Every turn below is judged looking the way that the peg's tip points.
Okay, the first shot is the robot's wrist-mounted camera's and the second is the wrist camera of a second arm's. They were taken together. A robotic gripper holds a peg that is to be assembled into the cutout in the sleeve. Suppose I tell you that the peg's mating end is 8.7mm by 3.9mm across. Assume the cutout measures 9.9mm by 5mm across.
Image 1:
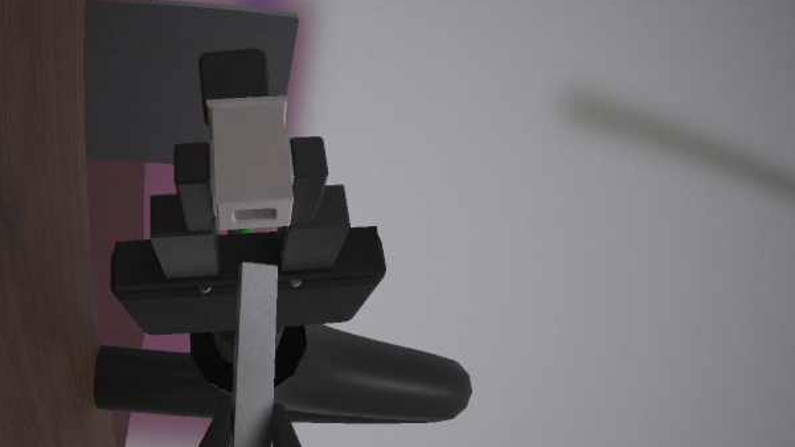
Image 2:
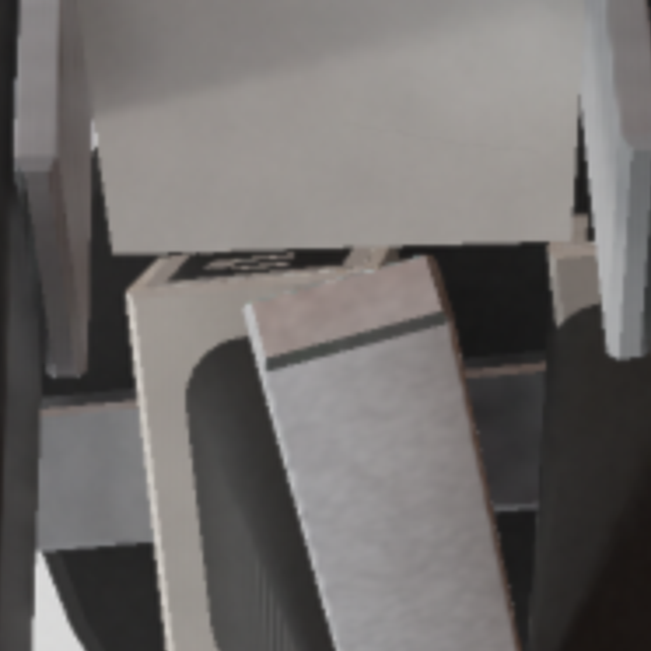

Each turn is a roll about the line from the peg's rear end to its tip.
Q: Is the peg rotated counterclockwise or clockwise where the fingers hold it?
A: clockwise
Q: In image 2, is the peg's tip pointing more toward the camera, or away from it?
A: toward
